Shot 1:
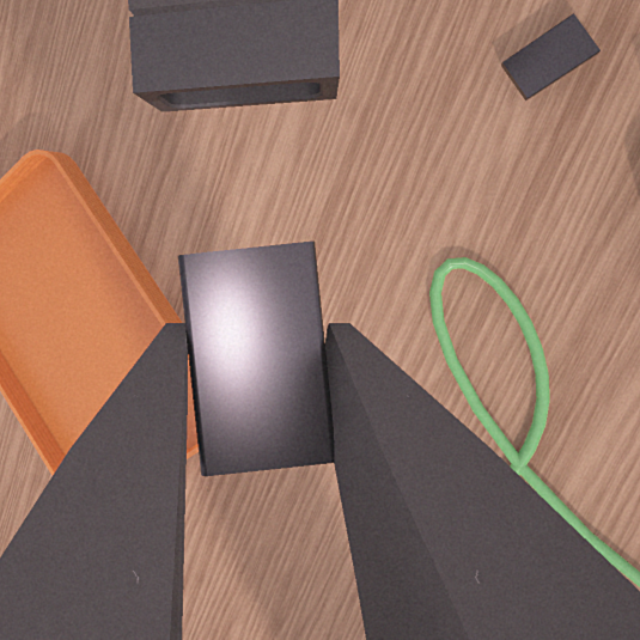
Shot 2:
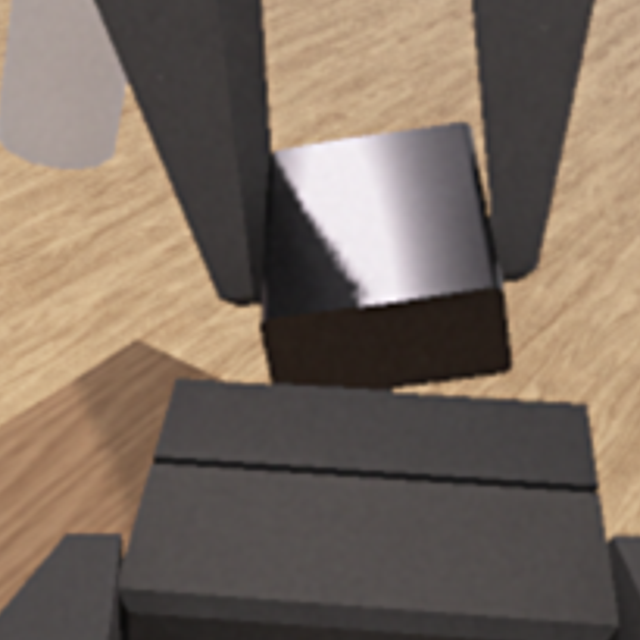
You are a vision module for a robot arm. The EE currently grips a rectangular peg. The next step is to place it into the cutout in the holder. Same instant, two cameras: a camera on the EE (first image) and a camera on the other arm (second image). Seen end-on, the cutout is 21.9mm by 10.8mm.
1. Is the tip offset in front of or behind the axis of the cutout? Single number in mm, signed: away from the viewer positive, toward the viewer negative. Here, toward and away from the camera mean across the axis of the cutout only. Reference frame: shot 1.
0.5
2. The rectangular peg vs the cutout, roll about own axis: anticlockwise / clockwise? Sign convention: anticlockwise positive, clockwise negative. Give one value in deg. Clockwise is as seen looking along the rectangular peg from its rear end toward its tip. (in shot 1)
-11
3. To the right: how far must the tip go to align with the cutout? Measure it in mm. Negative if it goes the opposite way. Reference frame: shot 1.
0.2
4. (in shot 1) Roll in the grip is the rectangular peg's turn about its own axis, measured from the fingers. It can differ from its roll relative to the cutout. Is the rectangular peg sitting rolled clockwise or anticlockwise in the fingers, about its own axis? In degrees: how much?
0 degrees
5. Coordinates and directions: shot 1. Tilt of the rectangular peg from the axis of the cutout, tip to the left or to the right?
Left
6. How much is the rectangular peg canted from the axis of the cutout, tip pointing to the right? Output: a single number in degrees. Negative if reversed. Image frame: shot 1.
-4
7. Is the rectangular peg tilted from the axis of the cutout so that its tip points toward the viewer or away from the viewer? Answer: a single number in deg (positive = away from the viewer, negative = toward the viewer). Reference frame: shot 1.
3
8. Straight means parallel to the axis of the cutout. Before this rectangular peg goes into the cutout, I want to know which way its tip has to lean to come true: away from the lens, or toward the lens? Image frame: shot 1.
Toward the lens
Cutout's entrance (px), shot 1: (240, 96)
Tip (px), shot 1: (244, 248)
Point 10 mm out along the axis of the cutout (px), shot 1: (243, 168)
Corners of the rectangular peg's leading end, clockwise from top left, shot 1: (177, 255), (316, 240), (306, 242), (179, 255)
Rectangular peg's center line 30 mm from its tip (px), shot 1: (265, 453)
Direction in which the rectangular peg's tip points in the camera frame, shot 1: [-0.10, -0.99, -0.03]
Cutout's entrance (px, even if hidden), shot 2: (373, 490)
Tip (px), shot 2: (386, 347)
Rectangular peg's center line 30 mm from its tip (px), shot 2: (373, 180)
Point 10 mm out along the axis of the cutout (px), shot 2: (378, 415)
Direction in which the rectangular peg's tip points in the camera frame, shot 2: [-0.05, 0.56, -0.83]
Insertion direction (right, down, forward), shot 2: [-0.12, 0.51, -0.85]
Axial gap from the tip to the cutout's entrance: 21.4 mm
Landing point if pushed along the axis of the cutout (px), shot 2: (376, 496)
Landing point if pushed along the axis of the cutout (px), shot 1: (239, 96)
